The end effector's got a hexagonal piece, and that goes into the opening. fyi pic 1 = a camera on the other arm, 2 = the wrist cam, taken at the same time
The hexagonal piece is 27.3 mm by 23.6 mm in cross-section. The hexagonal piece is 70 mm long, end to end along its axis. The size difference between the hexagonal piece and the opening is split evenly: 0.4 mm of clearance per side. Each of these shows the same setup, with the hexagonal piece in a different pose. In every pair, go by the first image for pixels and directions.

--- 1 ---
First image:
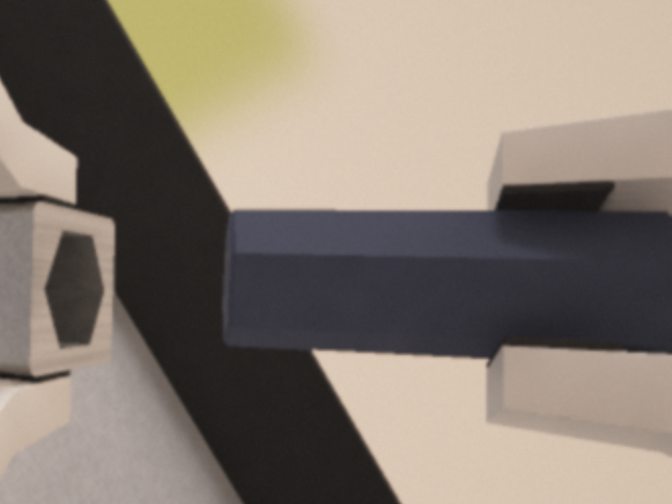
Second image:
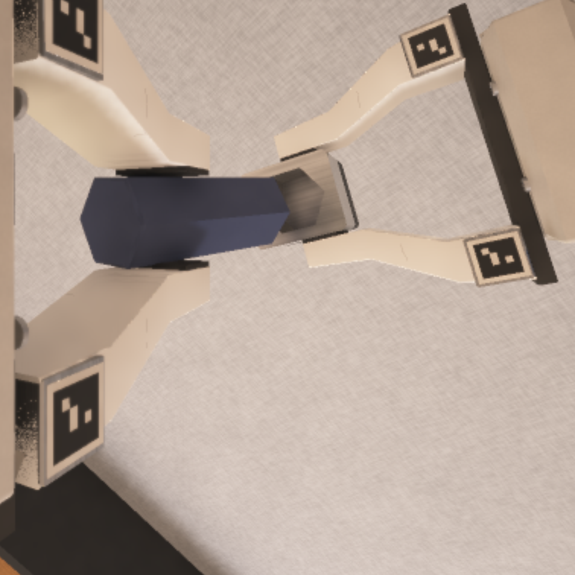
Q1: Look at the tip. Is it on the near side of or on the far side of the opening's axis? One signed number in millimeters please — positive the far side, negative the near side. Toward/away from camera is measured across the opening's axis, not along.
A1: 6.0
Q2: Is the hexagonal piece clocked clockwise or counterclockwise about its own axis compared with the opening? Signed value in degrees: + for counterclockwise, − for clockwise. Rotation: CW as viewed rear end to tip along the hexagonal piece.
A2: -19

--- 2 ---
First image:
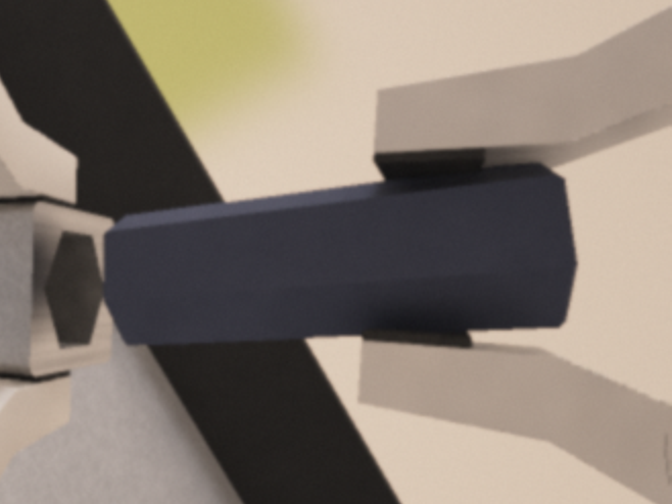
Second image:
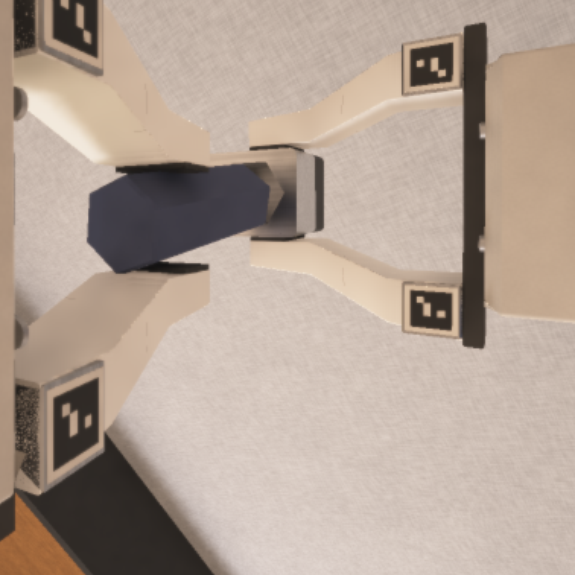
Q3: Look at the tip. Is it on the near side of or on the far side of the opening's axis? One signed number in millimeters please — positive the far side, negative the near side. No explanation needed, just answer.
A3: -0.1
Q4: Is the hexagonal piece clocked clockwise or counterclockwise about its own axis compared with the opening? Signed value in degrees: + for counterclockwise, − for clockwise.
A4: 19

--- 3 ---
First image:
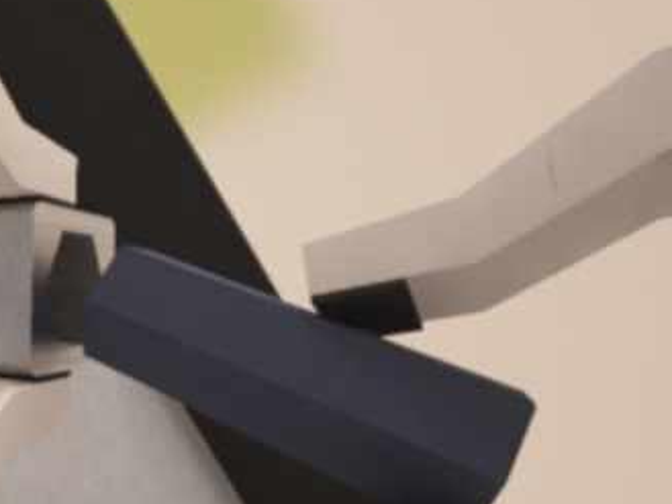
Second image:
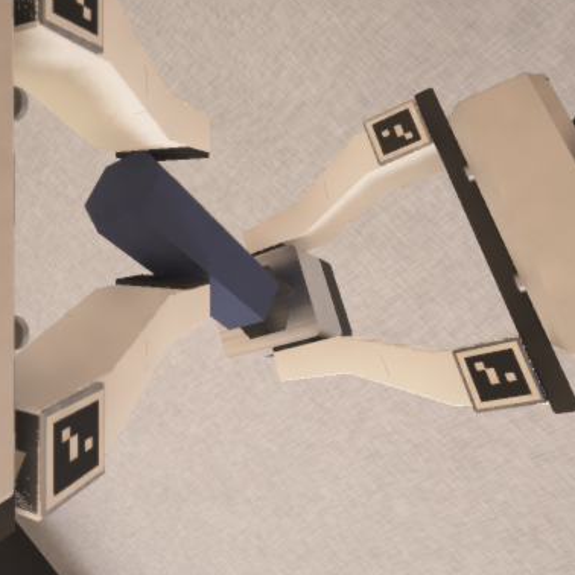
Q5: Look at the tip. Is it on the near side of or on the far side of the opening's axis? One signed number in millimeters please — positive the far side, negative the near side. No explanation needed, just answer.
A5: 1.5
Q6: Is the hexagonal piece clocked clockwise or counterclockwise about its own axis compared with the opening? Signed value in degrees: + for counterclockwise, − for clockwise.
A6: -1

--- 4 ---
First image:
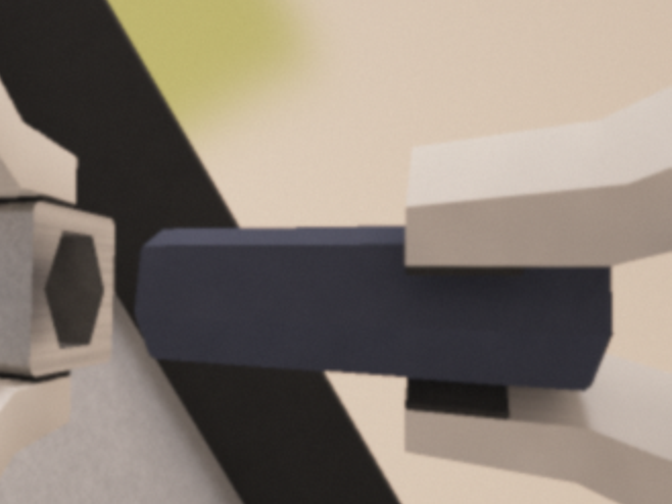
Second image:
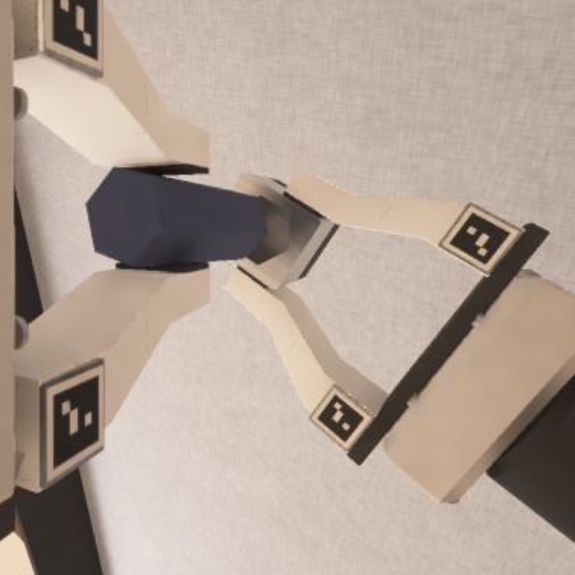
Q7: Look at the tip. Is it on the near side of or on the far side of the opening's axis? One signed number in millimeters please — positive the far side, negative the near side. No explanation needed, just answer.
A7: 4.8
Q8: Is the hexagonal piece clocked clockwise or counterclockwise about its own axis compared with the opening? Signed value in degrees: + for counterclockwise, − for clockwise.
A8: 18

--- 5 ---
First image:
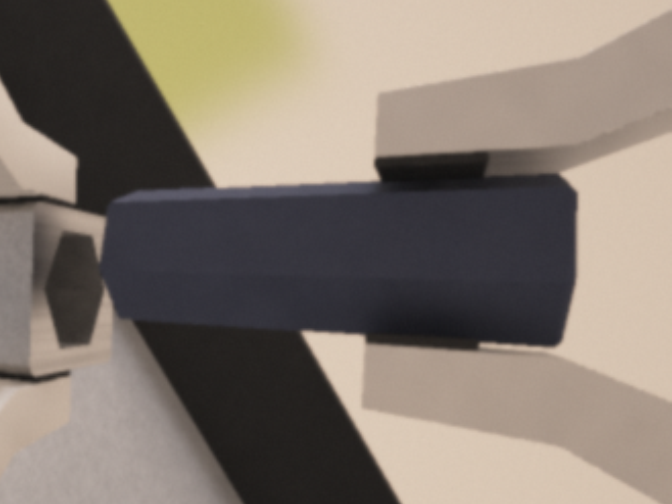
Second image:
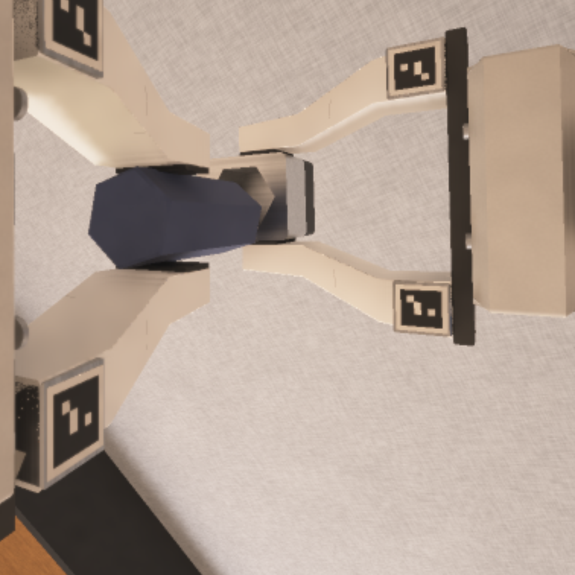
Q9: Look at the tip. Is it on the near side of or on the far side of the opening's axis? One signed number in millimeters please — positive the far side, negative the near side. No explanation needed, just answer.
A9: 0.7
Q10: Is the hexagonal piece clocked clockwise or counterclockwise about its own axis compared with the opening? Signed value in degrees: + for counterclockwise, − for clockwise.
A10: 17

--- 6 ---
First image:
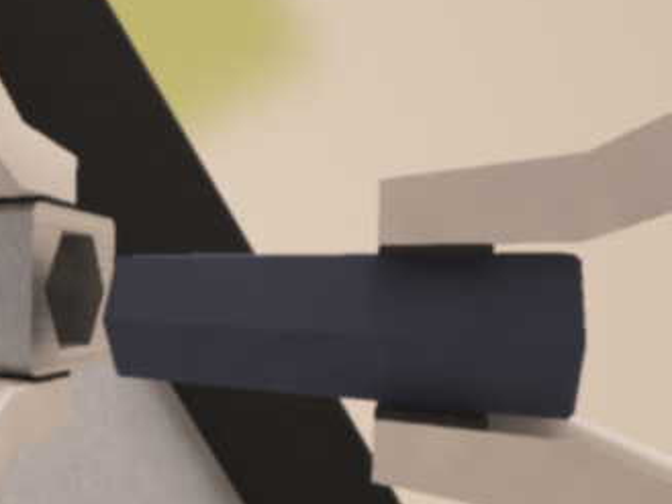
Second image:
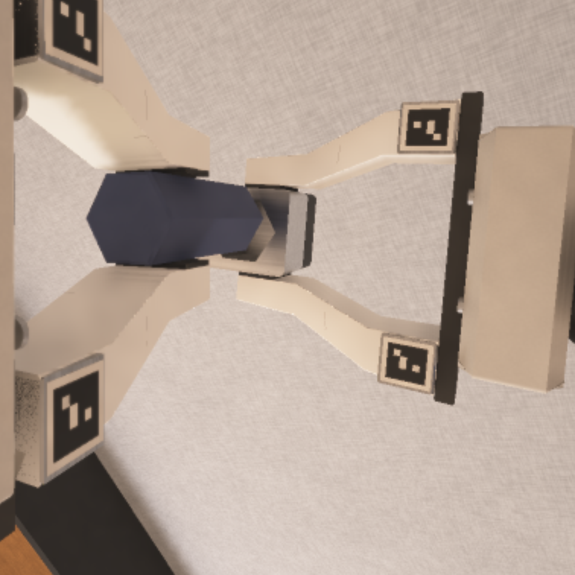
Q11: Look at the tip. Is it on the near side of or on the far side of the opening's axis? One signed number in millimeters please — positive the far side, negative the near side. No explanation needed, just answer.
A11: 0.5
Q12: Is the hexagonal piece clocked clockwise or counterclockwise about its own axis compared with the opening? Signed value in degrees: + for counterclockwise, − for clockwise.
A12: 4
